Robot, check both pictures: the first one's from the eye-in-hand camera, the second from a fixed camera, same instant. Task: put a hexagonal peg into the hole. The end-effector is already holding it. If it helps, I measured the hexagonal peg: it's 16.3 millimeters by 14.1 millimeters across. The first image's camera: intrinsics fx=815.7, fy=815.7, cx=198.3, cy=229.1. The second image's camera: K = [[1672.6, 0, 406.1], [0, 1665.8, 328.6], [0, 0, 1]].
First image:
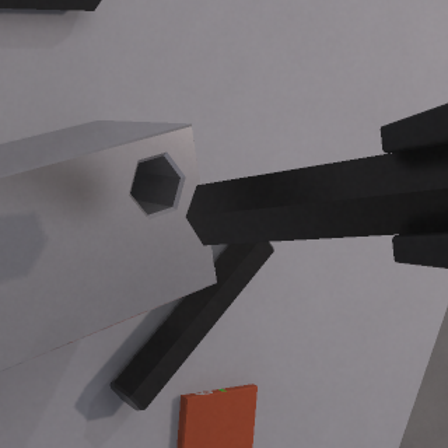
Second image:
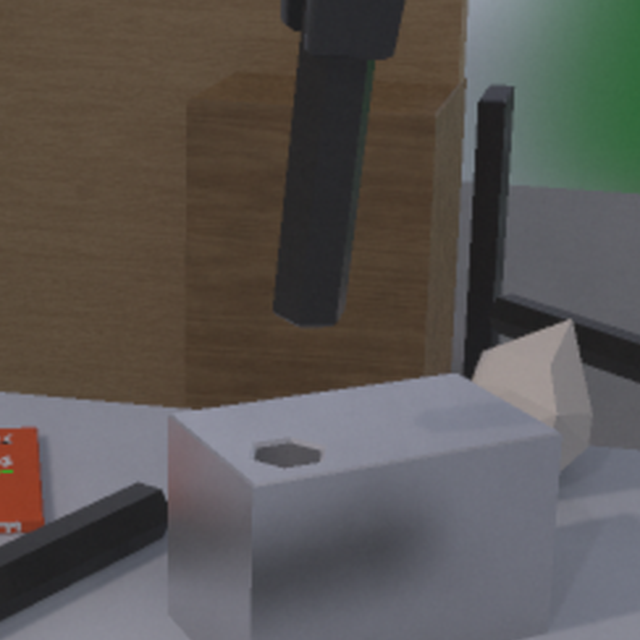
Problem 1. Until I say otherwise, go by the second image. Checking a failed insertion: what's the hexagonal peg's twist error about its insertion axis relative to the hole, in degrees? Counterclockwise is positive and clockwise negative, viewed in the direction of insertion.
-11°
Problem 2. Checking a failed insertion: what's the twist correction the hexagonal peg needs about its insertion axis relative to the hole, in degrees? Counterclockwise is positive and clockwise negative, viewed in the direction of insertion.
11°
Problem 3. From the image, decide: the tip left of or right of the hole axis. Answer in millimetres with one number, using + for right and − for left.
3.8
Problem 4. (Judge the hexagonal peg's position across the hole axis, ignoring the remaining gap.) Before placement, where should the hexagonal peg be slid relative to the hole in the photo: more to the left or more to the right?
It should be slid more to the left.
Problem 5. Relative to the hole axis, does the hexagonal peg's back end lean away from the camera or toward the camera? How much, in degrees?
Toward, 9 degrees
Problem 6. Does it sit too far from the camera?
Yes.
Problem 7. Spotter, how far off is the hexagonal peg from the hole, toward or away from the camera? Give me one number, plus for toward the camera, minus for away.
-5.1 mm
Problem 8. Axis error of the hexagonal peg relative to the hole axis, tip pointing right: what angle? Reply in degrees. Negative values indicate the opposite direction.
-4
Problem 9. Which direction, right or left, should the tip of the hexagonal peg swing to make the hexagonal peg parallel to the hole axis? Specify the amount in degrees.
Right, 4 degrees
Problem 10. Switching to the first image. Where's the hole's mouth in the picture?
(157, 185)
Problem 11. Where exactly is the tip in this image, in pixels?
(211, 214)
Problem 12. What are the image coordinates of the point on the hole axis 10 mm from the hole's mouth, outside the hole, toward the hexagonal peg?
(179, 188)
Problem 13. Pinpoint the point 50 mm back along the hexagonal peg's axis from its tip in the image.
(366, 197)
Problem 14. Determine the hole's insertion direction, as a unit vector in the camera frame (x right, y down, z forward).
[-0.60, -0.13, 0.79]
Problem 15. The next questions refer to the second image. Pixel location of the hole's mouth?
(287, 452)
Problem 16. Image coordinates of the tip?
(308, 314)
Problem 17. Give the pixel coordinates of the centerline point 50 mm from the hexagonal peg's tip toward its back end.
(333, 96)
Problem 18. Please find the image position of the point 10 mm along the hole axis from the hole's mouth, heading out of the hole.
(288, 409)
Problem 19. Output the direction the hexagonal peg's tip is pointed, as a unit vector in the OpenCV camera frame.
[-0.13, 0.89, 0.44]
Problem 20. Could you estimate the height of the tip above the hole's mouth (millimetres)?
30.1 mm
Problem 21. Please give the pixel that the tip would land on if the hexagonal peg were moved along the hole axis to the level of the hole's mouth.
(305, 444)
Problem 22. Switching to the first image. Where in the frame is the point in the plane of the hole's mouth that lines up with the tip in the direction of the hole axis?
(142, 201)
